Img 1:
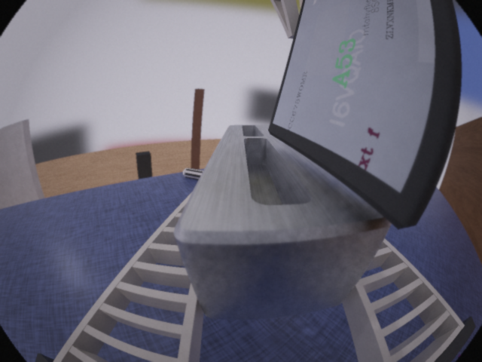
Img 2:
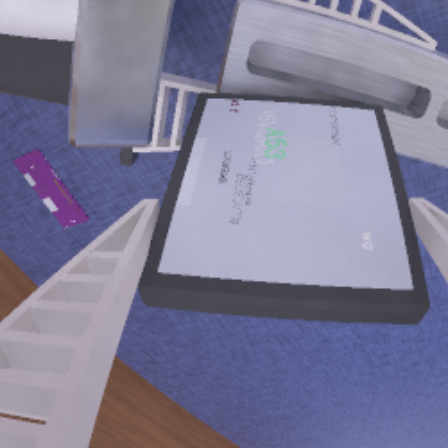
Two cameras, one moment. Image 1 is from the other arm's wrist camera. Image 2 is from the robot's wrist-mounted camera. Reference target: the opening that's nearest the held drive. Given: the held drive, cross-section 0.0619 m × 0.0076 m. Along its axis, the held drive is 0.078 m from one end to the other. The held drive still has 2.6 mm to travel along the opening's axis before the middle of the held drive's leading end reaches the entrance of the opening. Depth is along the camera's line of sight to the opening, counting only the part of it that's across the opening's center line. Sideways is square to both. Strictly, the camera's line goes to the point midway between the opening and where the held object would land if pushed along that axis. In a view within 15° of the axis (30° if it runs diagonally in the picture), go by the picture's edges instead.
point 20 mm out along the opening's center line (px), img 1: [263, 96]
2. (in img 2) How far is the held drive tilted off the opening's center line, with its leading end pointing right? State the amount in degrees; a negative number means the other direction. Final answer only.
10
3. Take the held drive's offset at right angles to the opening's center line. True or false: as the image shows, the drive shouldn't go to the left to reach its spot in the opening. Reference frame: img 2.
True
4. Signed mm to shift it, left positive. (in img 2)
-20.0 mm
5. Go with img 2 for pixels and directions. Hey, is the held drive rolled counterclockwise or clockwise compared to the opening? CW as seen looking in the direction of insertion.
counterclockwise
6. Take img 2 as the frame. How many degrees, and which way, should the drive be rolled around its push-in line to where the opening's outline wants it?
12° clockwise.
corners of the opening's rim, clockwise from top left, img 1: [243, 138], [266, 138], [317, 203], [252, 205]
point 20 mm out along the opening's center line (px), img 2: [356, 96]
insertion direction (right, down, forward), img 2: [0.02, -0.55, 0.84]
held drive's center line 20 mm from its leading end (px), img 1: [337, 92]
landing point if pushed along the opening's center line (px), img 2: [290, 102]
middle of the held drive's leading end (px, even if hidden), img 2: [290, 104]
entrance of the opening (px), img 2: [343, 79]
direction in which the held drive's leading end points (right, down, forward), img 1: [-0.24, 0.88, 0.40]
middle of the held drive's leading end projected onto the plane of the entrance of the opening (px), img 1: [314, 169]
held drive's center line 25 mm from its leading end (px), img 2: [290, 150]
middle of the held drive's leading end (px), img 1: [315, 160]
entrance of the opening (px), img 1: [263, 154]
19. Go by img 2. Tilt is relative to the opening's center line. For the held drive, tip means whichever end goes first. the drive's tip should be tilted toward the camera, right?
no
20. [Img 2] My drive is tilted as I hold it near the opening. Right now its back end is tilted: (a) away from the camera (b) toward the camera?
a
